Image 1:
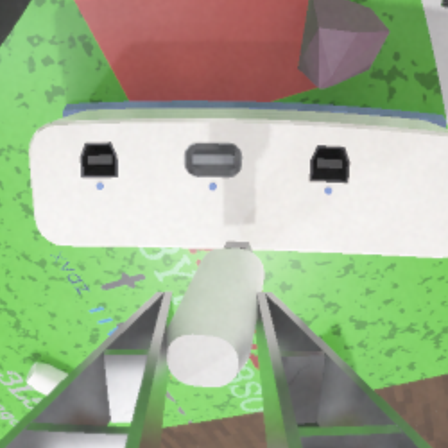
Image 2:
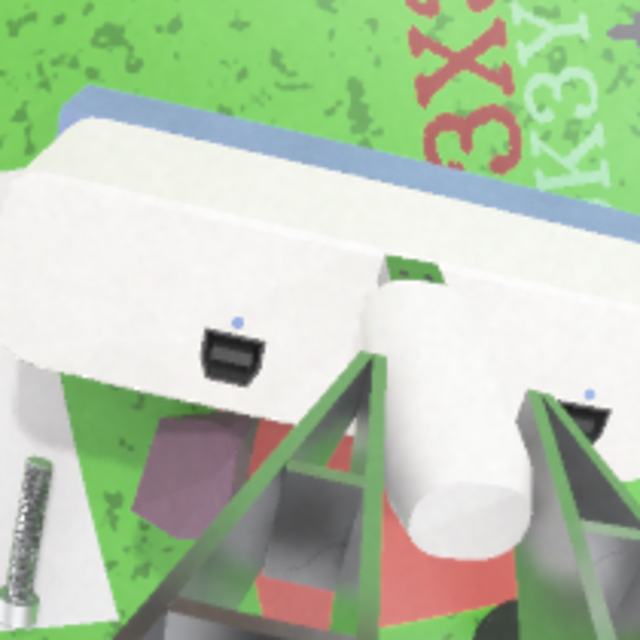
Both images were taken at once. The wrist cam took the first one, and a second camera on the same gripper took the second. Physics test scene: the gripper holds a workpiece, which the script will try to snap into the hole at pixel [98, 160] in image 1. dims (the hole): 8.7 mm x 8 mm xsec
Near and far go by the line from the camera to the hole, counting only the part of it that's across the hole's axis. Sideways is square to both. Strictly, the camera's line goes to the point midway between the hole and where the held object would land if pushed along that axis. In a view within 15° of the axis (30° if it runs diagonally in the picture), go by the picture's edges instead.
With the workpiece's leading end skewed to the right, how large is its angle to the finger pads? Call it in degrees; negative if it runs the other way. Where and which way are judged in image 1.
8

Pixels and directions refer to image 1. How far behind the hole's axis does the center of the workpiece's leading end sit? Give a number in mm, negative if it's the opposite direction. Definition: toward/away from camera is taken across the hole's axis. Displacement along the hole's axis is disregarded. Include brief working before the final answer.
Image 1: leading end at (237, 255), hole at (98, 160)
Image 2: leading end at (404, 280), hole at (576, 427)
Let g be the gap along the axis, d the offset away from image 1's camera, and s the offset to the right in image 1
s ≈ 42.1 mm
In image 1 it looks -14.9 mm out along the axis: 0.32 g + 0.84 d - 0.45 s = -14.9
In image 2 it looks -27.7 mm out along the axis: 0.59 g - 0.34 d - 0.73 s = -27.7
Solving: g = 6.5 mm, d = 2.3 mm
So: 2.3

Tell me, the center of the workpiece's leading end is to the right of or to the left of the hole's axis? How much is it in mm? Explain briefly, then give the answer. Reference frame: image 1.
Leading end at (237, 255), hole at (98, 160)
Gap along the axis ≈ 6.3 mm
Pushed straight in, it lands at (238, 246)
Its miss has a component of 165.3 px to the right
Scale that way ≈ 3.92 px/mm
Offset = 165.3 / 3.92 = 42.2 mm
So: 42.2 mm right
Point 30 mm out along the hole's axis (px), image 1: (60, 187)
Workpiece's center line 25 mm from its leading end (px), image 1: (224, 295)
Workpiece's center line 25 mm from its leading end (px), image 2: (430, 374)
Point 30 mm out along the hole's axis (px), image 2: (617, 544)
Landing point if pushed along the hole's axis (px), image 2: (403, 262)

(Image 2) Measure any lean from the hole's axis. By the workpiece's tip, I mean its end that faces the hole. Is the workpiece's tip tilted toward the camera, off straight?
Yes.
